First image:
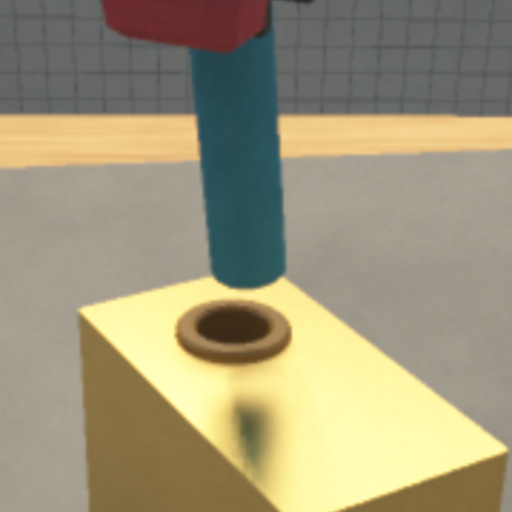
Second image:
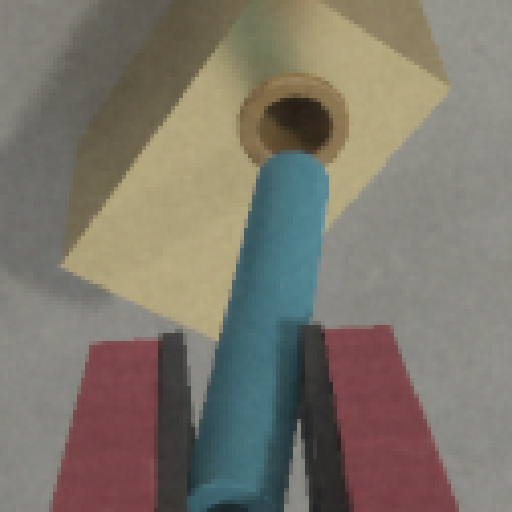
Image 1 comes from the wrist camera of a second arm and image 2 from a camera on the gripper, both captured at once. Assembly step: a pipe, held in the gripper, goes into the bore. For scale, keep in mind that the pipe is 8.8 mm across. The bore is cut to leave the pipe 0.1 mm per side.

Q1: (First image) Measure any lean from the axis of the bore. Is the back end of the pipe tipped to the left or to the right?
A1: left
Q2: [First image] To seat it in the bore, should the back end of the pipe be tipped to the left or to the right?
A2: right
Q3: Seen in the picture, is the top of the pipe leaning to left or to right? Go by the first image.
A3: left
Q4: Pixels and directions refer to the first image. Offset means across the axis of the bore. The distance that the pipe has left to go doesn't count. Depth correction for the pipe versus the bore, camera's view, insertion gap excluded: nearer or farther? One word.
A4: farther
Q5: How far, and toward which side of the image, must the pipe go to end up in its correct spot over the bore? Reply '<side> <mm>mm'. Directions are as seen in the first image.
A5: left 2mm
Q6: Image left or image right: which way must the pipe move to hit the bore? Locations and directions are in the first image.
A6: Image left
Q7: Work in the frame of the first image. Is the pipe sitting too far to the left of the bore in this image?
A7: No
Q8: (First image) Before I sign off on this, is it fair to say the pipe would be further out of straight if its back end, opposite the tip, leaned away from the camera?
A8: No
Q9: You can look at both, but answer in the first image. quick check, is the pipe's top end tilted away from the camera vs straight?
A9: no
